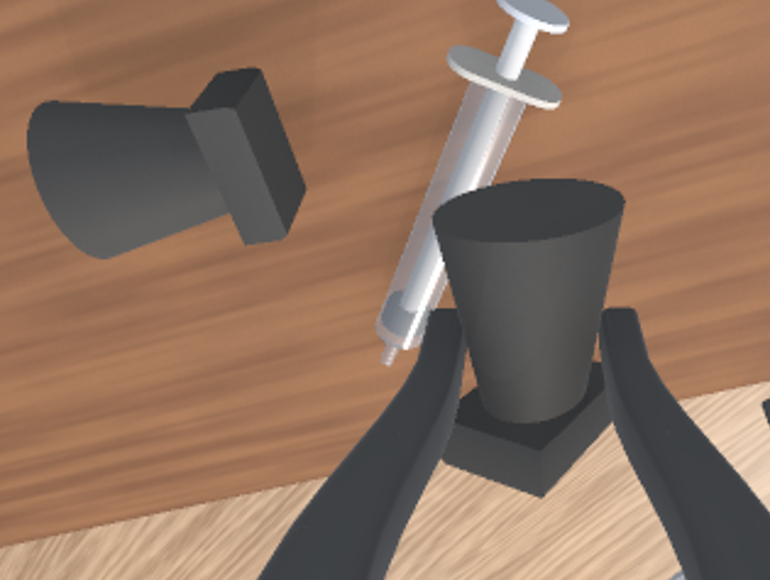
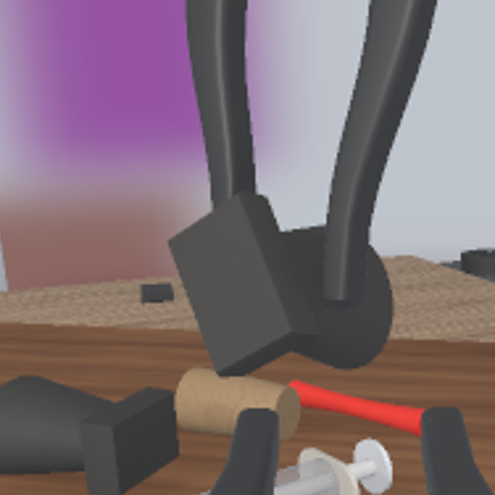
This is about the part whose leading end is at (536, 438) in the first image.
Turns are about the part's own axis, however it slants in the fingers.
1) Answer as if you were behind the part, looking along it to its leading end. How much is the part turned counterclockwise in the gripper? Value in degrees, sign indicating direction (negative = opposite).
-31
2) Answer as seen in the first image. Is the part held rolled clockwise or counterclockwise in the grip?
clockwise
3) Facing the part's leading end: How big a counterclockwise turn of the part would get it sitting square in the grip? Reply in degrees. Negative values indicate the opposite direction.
-31
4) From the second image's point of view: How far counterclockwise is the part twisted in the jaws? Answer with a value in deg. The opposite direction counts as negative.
+31
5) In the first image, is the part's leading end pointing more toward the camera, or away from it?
away
